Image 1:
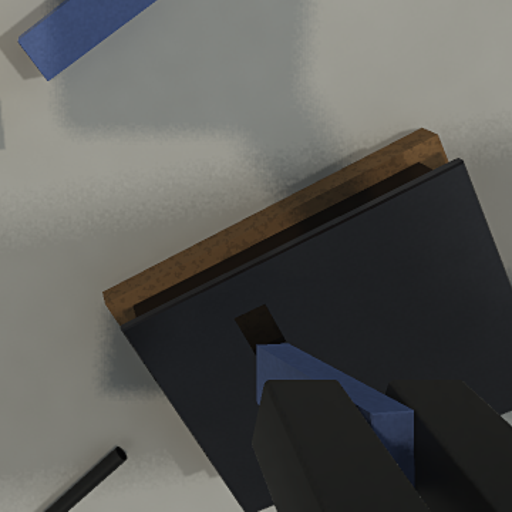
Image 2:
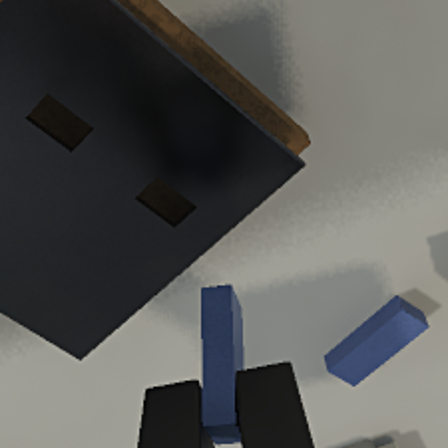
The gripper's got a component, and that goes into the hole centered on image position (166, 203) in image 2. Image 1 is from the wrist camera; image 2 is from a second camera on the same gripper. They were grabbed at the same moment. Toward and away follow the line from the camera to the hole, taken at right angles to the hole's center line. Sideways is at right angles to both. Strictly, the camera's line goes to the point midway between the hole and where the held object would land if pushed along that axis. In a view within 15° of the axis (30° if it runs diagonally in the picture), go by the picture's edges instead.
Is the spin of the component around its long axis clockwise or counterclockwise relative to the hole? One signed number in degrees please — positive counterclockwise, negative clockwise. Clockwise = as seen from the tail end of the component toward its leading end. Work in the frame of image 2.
-32
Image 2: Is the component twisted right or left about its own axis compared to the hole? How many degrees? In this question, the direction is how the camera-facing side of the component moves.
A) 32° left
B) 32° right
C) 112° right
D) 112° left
B
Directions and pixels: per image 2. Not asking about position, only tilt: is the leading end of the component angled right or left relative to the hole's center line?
Right
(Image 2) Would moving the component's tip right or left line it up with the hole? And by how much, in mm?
Left, 10 mm
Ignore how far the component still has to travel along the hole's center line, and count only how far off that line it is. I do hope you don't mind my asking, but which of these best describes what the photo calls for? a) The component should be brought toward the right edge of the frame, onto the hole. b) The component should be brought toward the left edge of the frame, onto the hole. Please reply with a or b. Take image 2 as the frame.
b
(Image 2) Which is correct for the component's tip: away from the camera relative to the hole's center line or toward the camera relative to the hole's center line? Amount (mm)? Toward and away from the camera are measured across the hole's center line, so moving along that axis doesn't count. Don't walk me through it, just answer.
Away, 7 mm
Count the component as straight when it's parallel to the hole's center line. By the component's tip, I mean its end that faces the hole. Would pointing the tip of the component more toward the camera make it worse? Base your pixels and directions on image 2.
Yes
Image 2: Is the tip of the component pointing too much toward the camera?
Yes
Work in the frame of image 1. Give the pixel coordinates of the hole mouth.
(260, 330)
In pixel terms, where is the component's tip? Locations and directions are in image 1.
(272, 373)
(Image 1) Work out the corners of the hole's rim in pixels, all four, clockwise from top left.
(233, 318), (265, 303), (286, 341), (255, 355)
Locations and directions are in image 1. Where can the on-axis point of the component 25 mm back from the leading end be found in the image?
(382, 445)
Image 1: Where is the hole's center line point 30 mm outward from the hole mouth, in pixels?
(329, 443)
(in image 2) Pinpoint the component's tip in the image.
(222, 297)
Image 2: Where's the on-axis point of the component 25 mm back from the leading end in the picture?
(224, 424)
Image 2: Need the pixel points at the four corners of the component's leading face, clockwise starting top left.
(201, 287), (231, 283), (242, 308), (213, 311)
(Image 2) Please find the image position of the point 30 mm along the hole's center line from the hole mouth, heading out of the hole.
(168, 294)
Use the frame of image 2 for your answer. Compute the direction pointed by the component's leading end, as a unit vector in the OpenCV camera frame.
[0.01, -0.85, 0.53]
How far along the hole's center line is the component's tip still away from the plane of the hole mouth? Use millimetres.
24 mm
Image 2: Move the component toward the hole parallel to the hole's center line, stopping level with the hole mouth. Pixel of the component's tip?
(214, 226)
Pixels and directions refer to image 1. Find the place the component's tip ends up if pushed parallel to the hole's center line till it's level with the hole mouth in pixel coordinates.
(226, 294)
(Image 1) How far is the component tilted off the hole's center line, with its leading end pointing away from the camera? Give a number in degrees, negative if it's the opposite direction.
13
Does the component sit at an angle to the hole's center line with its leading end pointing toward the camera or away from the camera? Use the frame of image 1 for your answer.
Away
